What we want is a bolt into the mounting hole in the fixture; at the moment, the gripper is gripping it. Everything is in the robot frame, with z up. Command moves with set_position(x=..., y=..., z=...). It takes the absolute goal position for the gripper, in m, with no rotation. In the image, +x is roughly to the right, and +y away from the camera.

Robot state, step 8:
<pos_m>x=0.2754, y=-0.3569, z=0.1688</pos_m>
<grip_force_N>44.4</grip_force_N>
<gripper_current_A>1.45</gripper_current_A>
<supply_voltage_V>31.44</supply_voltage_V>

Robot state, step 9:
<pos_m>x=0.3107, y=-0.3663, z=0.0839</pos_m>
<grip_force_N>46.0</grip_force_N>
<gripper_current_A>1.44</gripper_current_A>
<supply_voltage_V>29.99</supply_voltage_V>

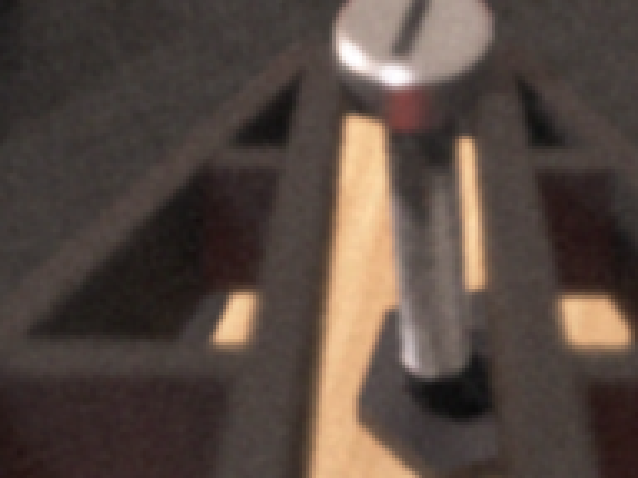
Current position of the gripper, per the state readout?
x=0.3107, y=-0.3663, z=0.0839
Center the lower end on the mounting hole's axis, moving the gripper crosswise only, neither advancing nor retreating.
set_position(x=0.3130, y=-0.3662, z=0.0839)
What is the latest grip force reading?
46.0 N
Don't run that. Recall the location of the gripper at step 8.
x=0.2754, y=-0.3569, z=0.1688
